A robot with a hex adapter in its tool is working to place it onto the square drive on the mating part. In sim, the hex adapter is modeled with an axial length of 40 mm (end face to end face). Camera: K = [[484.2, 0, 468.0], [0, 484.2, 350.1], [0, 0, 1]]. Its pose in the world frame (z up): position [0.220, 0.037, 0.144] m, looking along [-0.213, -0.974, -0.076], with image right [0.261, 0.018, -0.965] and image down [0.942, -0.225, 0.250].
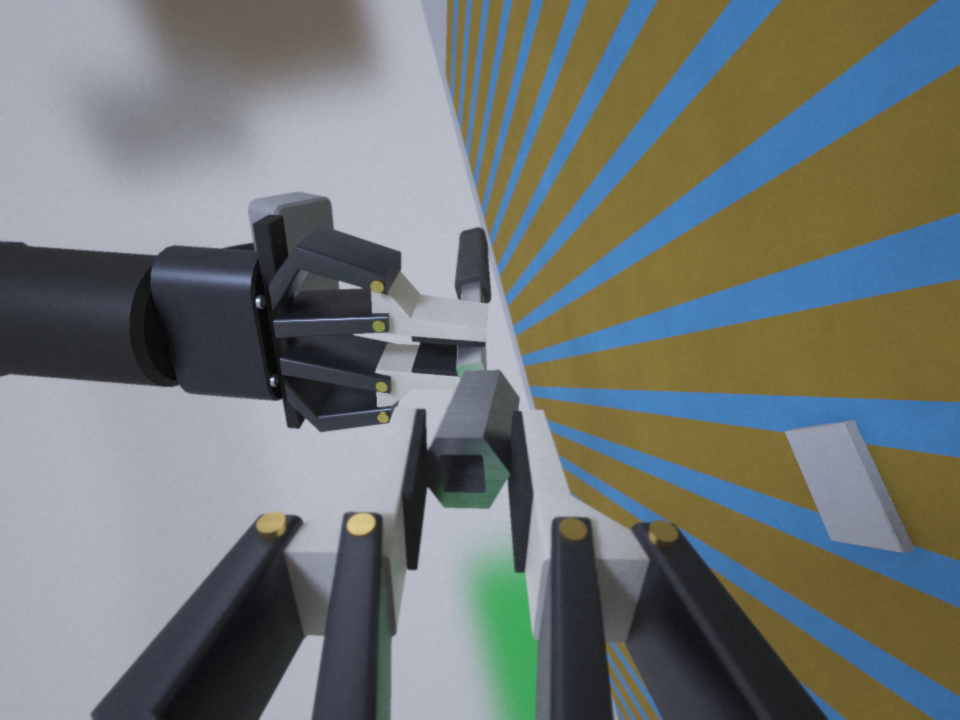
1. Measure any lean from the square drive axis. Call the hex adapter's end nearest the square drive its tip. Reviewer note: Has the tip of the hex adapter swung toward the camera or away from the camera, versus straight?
The tip has swung 9° away from the camera.
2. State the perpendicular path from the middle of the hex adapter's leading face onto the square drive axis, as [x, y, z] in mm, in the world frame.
[4.1, -4.9, 5.2]
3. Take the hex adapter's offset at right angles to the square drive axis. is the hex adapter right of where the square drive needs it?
yes
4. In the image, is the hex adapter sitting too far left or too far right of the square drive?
Right
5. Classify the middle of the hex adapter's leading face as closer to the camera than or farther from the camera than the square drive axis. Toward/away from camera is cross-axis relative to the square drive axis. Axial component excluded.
Closer
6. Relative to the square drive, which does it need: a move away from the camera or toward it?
away
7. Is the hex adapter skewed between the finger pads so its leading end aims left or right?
Right
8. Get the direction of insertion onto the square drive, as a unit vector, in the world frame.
[-0.63, -0.75, -0.20]
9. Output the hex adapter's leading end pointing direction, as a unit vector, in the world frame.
[-0.47, -0.83, -0.30]
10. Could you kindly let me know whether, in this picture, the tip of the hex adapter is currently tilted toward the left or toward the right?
The tip is tilted toward the right.
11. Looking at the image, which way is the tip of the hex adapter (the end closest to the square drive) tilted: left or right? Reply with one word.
right
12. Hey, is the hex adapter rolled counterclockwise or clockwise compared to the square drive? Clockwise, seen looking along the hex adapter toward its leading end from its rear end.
Clockwise
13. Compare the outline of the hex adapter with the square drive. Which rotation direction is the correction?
Counterclockwise
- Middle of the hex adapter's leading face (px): (484, 398)
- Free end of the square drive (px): (471, 375)
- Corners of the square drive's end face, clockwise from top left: (455, 366), (482, 361), (487, 383), (462, 388)
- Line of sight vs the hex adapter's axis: 26°
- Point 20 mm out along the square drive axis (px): (471, 408)
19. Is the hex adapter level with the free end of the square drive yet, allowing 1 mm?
No
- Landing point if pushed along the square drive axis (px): (483, 357)
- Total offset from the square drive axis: 8 mm
